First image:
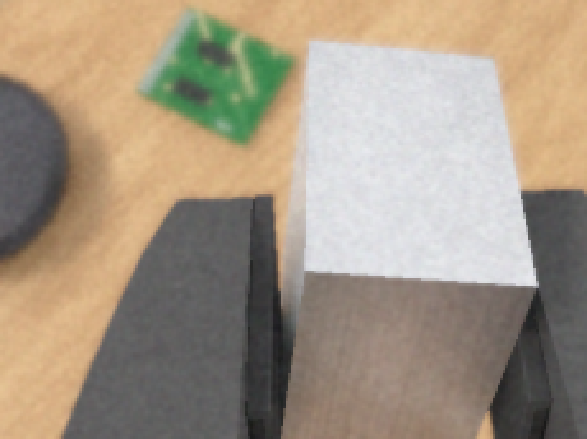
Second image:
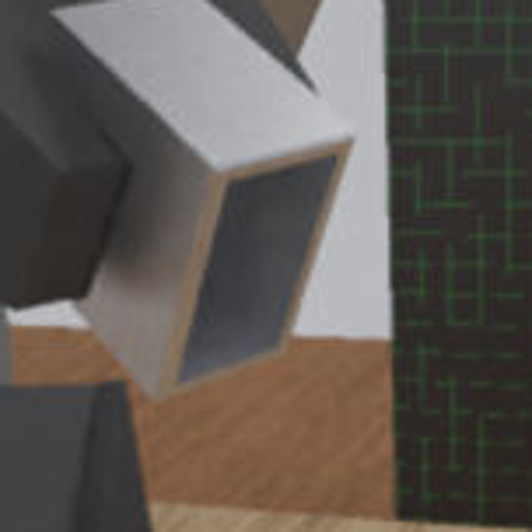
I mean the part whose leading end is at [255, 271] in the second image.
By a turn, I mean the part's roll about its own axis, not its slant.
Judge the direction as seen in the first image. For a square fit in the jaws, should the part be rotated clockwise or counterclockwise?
Counterclockwise
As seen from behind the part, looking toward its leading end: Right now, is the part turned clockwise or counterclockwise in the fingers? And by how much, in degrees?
Clockwise, 7°
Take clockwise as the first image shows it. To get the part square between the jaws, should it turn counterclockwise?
Yes
